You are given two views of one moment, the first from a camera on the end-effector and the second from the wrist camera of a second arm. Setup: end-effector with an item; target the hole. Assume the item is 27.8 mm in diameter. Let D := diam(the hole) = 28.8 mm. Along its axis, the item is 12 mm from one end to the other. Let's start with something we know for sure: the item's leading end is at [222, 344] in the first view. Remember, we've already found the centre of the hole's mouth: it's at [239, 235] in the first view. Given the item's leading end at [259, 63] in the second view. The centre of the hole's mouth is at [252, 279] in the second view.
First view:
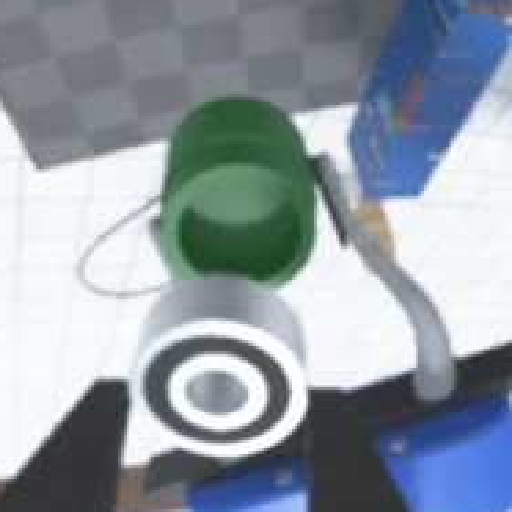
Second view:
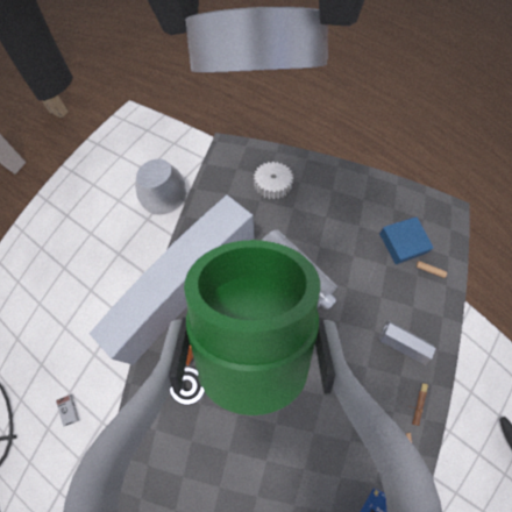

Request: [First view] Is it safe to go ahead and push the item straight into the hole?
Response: Not yet. Tilt the item's tail end 4° right, pivoting on its leading end. Move the item 3.6 mm right and 10.5 mm farther from the camera. Then guide it straight in.
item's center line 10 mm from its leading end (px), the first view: [218, 385]
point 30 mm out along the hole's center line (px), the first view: [241, 313]
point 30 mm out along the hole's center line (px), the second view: [252, 174]
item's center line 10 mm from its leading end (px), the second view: [257, 19]
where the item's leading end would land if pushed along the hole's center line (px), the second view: [255, 253]
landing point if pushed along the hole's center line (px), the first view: [223, 195]
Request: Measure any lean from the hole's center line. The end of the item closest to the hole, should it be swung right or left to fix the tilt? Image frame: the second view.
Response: It should be swung left.
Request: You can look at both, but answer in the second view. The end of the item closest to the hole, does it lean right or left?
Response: It leans right.
